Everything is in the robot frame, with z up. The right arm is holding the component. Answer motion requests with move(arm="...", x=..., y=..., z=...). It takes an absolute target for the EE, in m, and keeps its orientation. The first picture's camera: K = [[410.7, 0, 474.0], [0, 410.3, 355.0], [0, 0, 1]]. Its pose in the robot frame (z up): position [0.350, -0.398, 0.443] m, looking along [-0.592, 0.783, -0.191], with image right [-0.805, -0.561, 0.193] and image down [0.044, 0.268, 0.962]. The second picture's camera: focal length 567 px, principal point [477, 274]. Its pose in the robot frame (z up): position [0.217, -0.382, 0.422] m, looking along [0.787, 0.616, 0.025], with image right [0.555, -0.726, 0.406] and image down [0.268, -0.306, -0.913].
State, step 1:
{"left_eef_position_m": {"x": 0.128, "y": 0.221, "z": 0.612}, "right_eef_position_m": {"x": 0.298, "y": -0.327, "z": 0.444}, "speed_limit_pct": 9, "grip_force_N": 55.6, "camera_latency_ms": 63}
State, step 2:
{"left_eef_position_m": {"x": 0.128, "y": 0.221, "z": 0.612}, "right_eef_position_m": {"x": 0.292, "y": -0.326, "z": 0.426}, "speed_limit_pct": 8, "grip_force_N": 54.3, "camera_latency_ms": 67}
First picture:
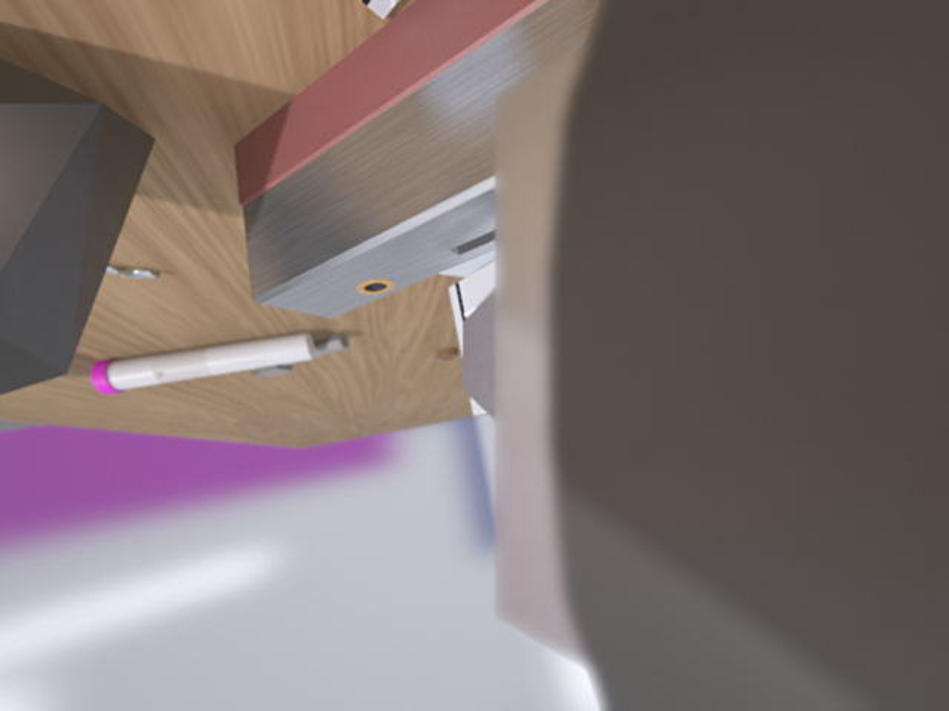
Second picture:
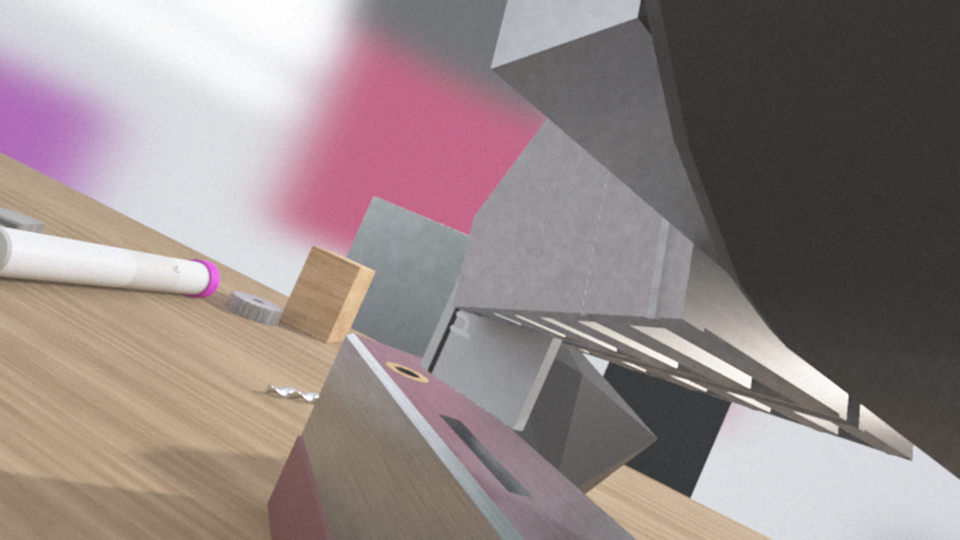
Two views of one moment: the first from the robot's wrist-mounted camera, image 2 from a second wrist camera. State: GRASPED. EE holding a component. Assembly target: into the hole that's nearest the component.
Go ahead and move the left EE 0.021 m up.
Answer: move(arm="left", x=0.128, y=0.221, z=0.633)

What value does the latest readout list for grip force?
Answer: 54.3 N
